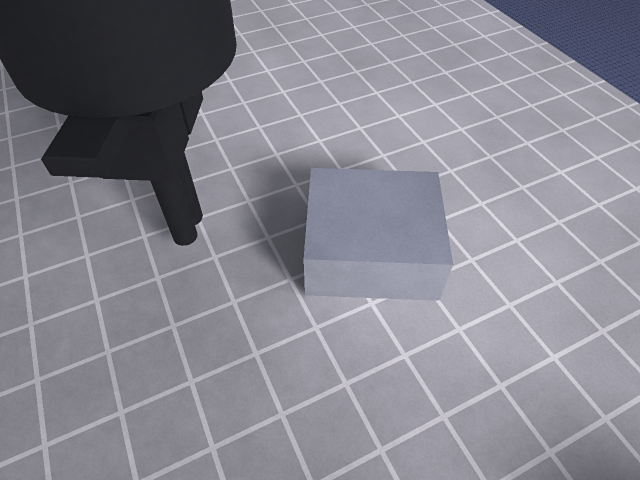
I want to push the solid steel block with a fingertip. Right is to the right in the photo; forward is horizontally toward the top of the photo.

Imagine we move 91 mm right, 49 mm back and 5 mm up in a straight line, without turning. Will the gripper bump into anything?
Yes.
